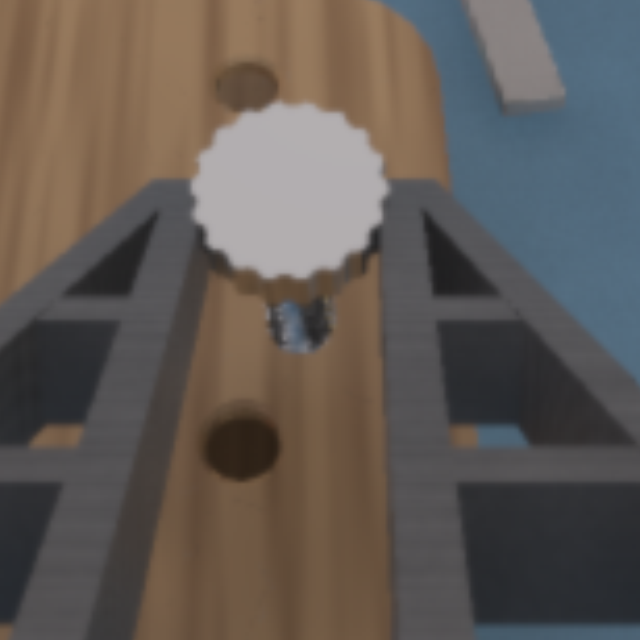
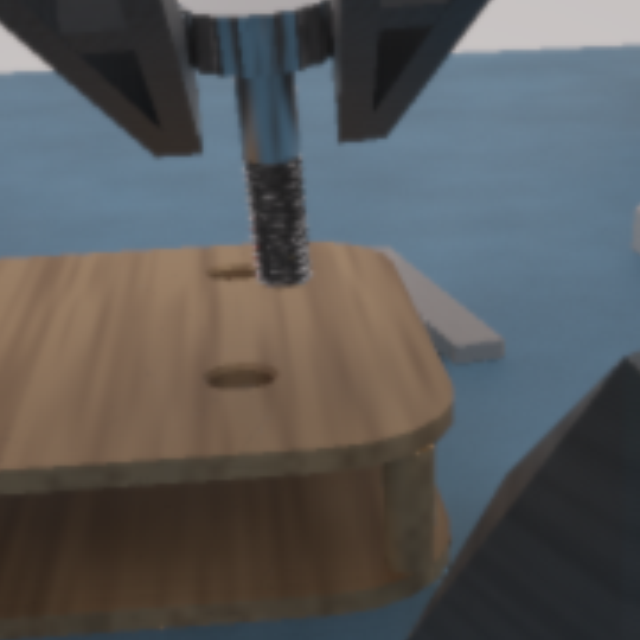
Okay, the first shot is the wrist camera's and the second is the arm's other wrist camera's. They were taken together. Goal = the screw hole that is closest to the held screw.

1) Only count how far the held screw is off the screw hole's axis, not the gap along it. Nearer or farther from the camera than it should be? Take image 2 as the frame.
farther
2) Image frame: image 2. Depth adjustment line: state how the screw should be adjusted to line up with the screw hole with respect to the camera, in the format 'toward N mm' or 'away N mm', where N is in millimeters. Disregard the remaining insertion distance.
toward 7.3 mm
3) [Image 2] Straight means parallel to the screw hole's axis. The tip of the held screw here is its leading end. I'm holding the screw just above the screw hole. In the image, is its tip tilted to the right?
Yes
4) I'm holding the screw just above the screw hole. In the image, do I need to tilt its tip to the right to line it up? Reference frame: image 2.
No
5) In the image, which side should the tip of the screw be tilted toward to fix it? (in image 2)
Left
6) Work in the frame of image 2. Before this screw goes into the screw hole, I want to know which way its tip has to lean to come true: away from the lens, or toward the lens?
Toward the lens
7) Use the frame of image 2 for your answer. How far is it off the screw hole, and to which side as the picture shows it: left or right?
5.2 mm to the right
